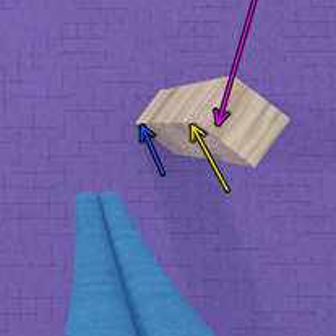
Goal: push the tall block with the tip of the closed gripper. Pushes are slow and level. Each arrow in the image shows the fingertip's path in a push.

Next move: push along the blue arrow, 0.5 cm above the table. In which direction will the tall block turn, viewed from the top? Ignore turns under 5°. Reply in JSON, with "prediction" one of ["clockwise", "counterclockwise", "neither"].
{"prediction": "clockwise"}
